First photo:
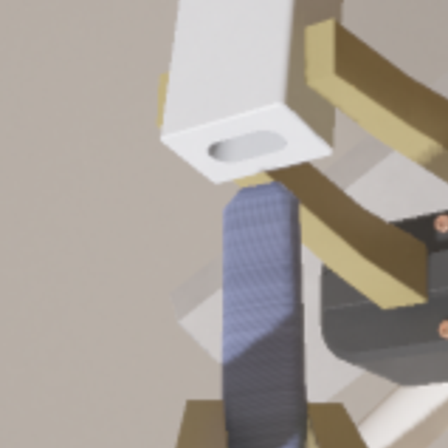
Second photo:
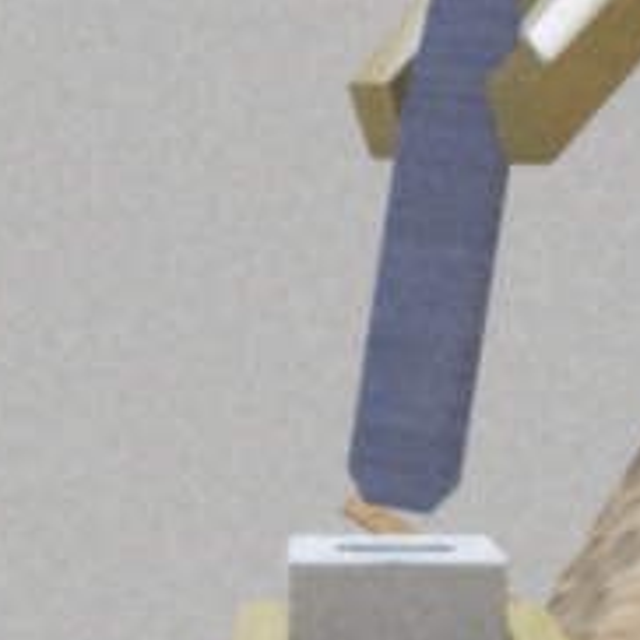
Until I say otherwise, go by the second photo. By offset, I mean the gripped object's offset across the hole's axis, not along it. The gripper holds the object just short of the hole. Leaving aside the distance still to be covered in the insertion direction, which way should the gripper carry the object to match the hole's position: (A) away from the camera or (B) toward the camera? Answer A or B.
A
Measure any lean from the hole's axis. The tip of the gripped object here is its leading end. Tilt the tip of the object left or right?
Right
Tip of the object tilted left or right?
Left
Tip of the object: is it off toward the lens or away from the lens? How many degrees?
Toward the lens, 4°
